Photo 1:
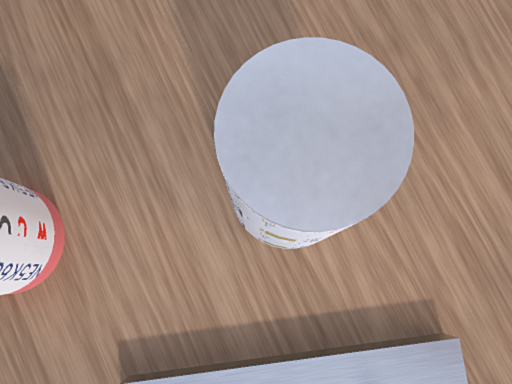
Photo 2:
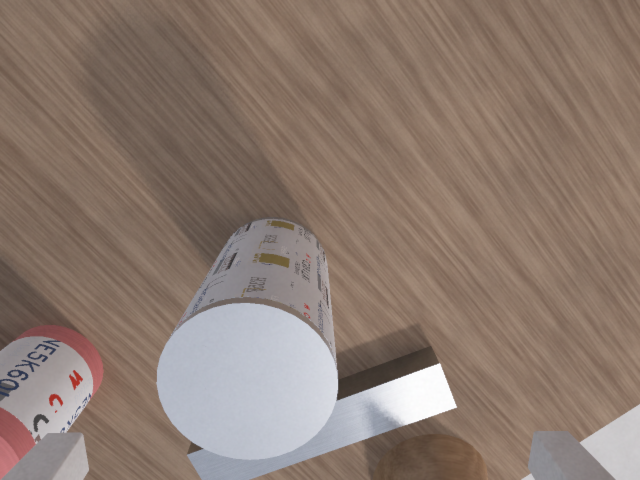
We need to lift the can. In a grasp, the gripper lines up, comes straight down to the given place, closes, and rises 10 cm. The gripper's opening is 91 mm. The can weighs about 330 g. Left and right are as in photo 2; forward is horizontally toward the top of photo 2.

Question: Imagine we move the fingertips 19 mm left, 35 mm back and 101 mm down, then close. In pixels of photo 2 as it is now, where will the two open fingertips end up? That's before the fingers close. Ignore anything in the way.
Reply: (162, 348) and (372, 348)

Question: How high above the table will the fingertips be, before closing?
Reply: 89 mm

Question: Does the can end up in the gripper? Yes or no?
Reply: Yes
